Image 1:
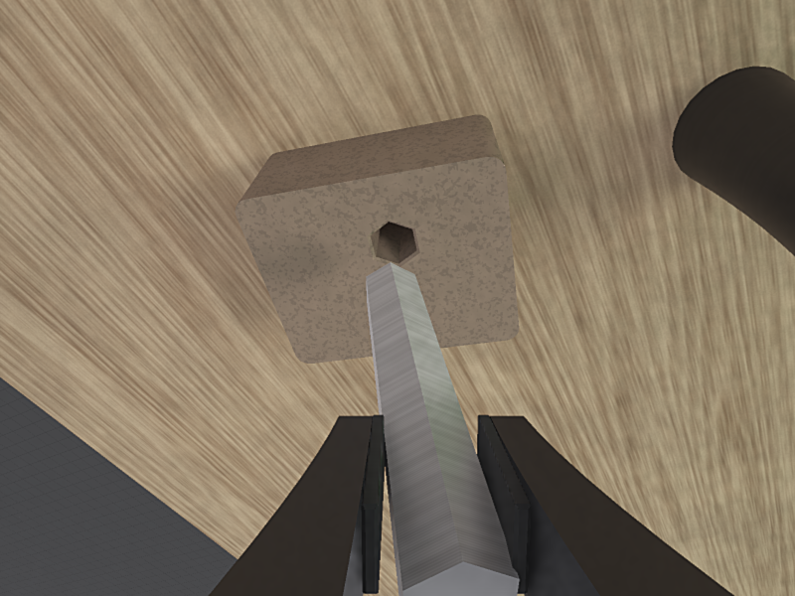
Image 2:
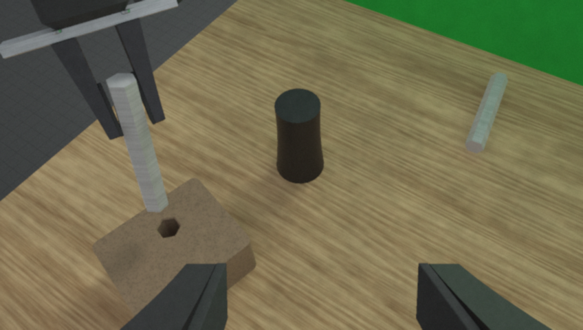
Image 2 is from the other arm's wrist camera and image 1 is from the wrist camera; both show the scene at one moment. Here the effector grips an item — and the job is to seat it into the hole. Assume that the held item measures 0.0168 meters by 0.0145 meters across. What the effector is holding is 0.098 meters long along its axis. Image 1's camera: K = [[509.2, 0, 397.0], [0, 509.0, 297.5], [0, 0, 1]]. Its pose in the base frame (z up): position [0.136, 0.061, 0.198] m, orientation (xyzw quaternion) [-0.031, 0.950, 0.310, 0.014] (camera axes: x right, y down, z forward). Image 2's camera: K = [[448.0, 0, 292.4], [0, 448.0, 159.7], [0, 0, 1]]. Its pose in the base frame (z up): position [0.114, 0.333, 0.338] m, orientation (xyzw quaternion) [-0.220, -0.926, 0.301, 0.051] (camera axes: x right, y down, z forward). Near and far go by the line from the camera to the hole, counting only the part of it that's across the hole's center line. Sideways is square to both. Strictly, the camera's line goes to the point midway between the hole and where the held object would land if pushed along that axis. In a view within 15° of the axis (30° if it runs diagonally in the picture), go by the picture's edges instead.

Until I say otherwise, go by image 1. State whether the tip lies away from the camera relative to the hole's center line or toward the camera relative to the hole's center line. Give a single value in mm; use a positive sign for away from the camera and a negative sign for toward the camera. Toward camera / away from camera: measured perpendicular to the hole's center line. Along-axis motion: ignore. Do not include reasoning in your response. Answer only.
-2.5
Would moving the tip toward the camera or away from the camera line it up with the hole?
away
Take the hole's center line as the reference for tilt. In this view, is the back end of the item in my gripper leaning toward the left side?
No
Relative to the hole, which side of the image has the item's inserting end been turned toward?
Left
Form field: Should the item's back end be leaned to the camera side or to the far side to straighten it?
The back end should be leaned 11° to the far side.
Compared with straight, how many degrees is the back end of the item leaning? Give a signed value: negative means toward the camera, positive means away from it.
-11°
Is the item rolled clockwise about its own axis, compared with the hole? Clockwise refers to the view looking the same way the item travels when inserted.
yes
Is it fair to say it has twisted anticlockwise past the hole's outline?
No
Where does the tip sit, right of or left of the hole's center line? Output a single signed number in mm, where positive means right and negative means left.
0.5
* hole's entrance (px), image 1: (393, 244)
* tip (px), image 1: (390, 288)
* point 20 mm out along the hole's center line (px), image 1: (390, 276)
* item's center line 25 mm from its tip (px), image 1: (399, 329)
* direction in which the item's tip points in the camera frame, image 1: [-0.10, -0.43, 0.90]
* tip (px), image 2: (156, 204)
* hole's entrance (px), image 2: (168, 227)
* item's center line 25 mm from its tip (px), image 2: (148, 177)
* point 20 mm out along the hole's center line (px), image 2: (160, 214)
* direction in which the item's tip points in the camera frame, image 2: [0.00, 0.75, 0.66]
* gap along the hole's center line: 30.2 mm
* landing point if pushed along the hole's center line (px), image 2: (168, 224)
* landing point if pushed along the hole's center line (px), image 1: (395, 238)
